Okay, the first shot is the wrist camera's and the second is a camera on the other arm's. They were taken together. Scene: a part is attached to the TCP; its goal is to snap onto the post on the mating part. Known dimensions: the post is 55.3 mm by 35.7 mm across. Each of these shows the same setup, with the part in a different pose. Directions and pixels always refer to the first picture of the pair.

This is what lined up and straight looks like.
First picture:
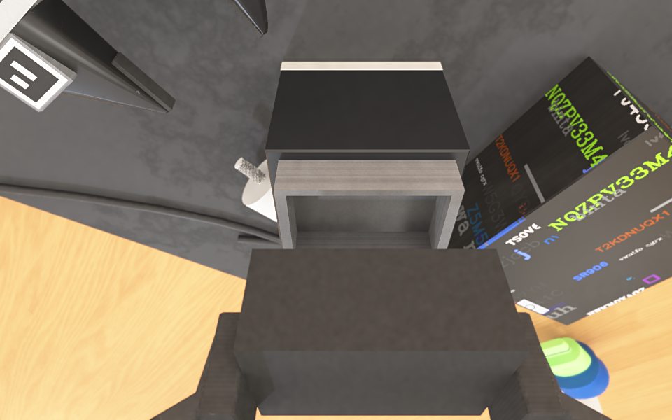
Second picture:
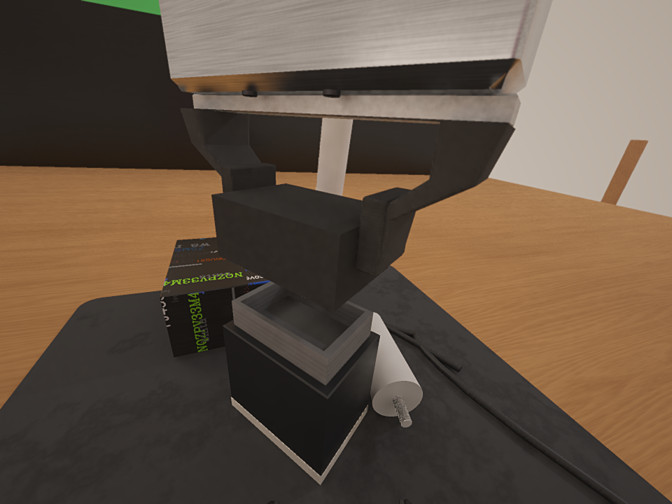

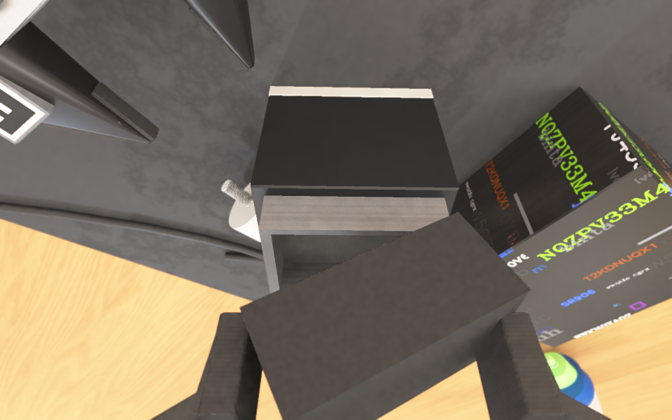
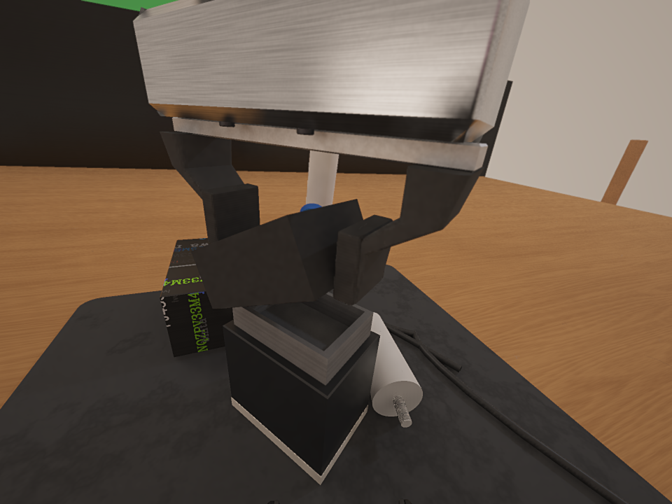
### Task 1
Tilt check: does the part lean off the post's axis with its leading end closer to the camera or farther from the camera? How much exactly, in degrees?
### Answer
4° closer
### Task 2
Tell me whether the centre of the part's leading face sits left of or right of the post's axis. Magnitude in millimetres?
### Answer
0.4 mm right
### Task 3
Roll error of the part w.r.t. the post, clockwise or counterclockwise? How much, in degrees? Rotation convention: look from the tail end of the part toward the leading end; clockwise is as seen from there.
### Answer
1° counterclockwise
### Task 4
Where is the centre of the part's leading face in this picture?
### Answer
[355, 295]
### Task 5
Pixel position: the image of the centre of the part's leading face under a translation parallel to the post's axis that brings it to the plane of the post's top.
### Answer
[354, 253]

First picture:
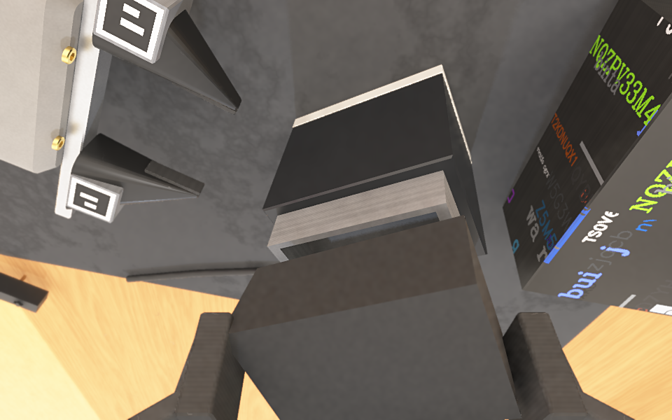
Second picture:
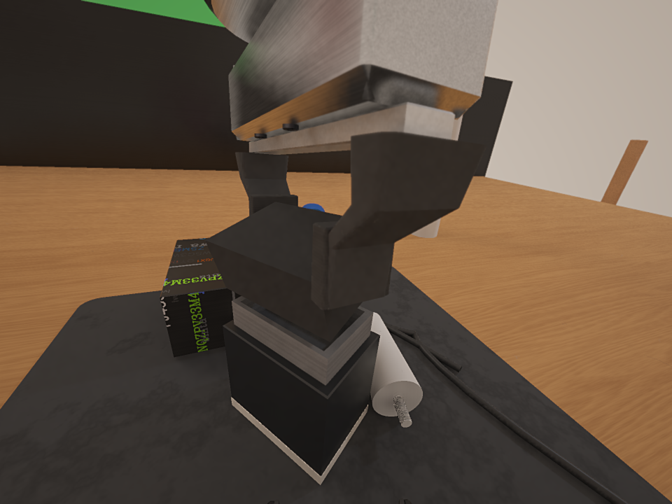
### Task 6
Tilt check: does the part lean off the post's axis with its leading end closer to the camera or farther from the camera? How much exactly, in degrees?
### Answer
14° farther
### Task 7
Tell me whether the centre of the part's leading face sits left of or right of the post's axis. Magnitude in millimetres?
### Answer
2.3 mm right
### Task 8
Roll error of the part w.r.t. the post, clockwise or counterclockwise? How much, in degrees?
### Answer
0°
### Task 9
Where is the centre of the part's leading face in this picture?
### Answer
[377, 299]
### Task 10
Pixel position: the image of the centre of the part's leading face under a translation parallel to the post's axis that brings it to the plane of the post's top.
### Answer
[379, 268]

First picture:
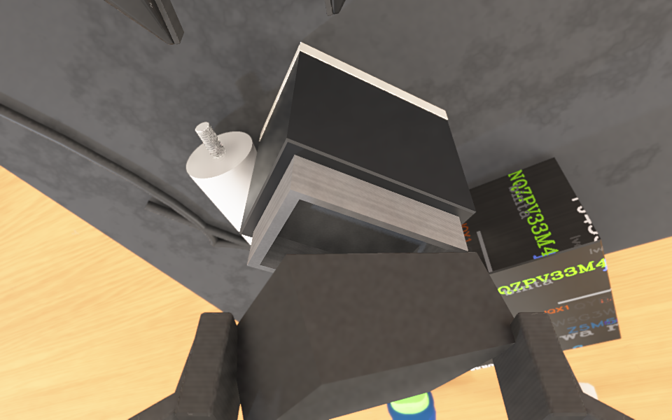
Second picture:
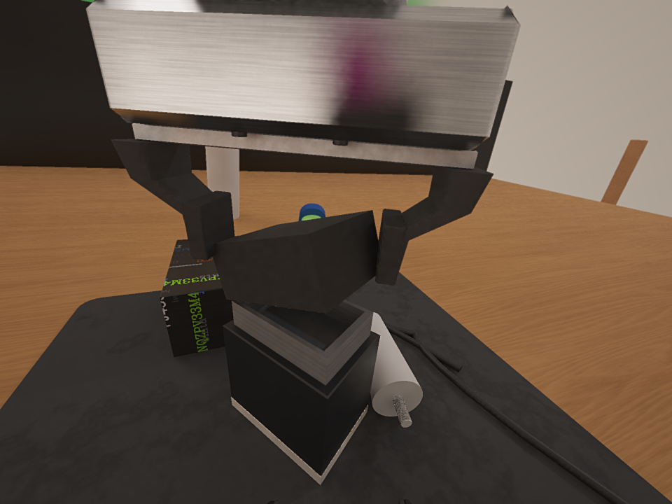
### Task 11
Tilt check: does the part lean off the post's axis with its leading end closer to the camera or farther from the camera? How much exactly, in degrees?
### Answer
10° closer
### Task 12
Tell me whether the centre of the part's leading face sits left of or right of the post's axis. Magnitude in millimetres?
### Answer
0.1 mm right
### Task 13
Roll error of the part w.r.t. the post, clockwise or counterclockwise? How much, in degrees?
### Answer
1° clockwise
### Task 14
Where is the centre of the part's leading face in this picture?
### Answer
[356, 291]
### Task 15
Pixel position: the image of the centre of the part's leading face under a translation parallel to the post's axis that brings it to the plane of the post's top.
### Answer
[355, 258]
